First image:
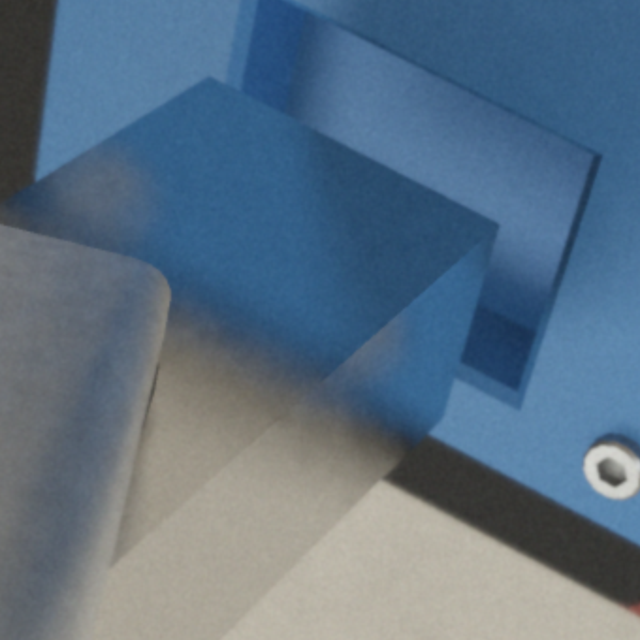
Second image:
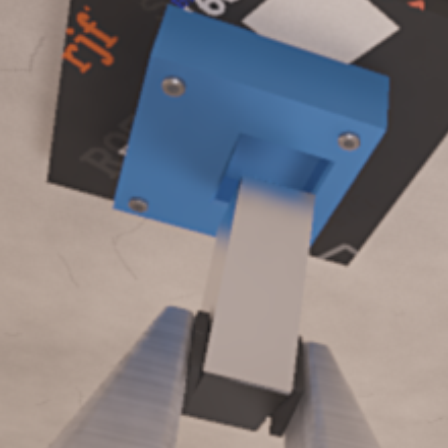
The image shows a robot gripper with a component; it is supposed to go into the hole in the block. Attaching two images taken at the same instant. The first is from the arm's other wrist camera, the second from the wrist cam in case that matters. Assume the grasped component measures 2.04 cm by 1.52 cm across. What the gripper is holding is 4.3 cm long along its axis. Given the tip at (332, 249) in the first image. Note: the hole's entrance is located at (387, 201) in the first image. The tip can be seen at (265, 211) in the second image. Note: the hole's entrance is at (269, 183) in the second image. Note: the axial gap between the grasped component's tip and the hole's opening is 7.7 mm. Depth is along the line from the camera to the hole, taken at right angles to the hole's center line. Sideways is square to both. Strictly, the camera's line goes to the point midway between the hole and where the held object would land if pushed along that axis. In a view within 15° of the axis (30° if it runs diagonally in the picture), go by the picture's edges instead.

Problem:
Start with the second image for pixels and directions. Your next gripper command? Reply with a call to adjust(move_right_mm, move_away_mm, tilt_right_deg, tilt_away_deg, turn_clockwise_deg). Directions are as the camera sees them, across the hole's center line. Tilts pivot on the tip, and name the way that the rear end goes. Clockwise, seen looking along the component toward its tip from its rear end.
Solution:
adjust(0.0, 0.3, 0, 0, 0)
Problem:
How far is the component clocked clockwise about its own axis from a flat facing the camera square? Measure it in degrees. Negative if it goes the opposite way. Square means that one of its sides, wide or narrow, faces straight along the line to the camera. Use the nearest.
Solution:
11
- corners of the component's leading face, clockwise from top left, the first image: (212, 73), (502, 221), (445, 415), (176, 274)
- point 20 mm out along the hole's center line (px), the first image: (221, 331)
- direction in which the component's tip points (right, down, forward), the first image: [0.37, -0.51, 0.77]
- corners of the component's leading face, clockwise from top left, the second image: (243, 172), (315, 193), (284, 245), (218, 226)
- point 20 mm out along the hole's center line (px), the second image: (256, 260)
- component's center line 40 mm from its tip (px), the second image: (234, 390)
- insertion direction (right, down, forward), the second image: [0.11, -0.77, 0.62]
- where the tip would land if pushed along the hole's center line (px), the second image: (269, 182)
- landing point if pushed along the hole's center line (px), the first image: (390, 202)
